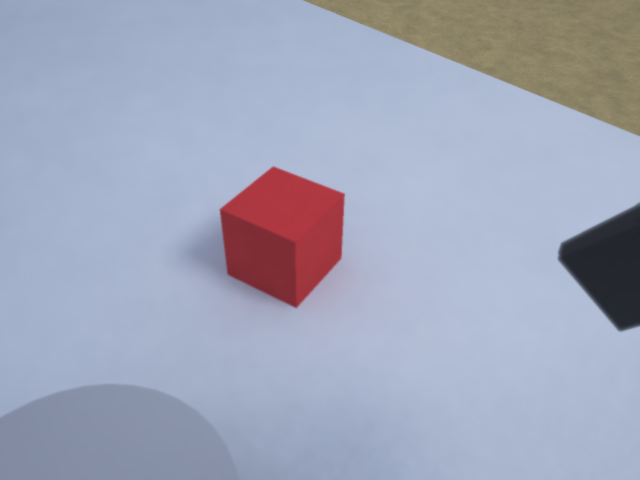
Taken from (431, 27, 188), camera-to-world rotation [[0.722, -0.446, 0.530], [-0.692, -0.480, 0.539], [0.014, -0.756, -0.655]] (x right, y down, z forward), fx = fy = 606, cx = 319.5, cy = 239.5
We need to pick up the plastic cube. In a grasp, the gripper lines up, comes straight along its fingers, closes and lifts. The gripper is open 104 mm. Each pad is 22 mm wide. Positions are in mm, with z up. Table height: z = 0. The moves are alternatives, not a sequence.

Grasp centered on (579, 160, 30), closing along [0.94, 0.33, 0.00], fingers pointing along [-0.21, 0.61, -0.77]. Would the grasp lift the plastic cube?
No.

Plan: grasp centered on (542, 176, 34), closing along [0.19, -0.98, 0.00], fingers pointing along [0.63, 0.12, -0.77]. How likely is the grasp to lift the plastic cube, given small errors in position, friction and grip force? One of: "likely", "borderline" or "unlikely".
borderline

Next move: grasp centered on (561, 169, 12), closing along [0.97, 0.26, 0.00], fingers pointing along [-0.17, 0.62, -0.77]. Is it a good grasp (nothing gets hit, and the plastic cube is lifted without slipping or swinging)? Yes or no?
Yes

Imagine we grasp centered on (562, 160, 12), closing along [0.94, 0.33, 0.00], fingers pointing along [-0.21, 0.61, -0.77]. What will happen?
It's held firmly, and lifts cleanly.

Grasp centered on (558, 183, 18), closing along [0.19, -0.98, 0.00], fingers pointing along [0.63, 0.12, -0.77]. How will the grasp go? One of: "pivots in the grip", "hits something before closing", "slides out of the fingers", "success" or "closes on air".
success

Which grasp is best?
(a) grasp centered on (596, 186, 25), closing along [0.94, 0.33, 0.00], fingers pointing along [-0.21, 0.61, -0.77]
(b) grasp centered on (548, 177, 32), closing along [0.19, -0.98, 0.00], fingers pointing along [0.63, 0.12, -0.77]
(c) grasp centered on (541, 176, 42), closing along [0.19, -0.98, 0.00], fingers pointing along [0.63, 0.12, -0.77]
(b)
